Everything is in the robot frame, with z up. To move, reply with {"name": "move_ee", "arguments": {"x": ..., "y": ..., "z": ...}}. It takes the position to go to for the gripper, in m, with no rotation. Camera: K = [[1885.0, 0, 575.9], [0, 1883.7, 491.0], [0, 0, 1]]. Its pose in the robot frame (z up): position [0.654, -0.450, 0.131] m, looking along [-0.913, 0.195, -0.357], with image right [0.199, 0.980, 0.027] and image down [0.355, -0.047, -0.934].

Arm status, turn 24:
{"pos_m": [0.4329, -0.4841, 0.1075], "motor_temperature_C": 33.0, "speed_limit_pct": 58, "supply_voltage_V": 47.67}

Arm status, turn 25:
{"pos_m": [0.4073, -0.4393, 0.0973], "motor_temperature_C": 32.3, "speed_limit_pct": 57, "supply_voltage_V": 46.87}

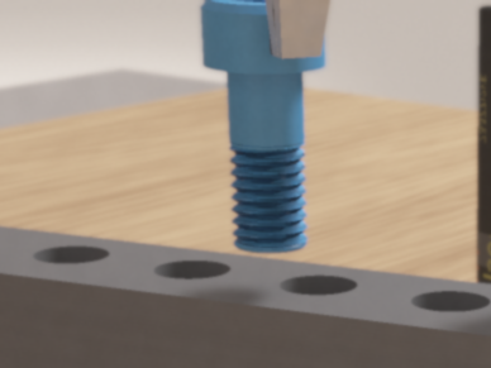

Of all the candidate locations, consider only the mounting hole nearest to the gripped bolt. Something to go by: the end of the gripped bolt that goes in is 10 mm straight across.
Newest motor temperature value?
32.3 C

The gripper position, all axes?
[0.4073, -0.4393, 0.0973]

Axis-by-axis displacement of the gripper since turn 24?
[-0.0256, 0.0448, -0.0102]
